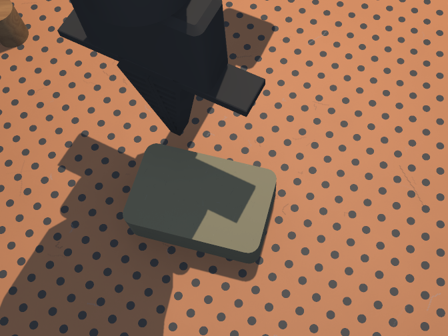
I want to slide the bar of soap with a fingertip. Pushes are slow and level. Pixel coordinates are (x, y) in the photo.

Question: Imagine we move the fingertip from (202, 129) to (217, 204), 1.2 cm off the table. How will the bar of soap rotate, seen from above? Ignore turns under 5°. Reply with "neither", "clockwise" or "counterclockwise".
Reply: clockwise
